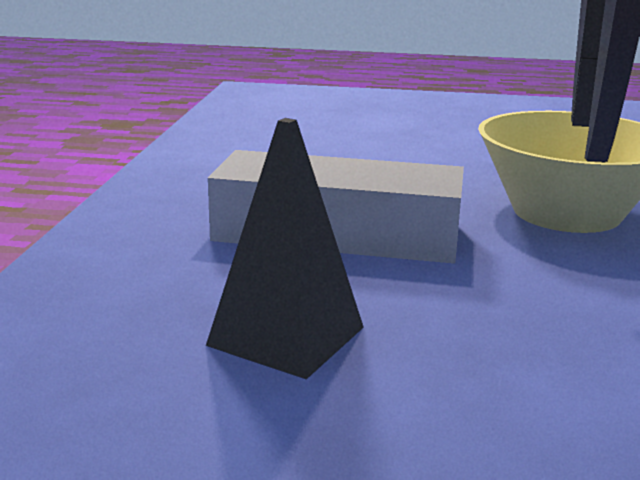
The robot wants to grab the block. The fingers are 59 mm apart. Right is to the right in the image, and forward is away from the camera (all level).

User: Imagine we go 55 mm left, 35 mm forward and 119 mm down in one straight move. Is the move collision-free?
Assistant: No
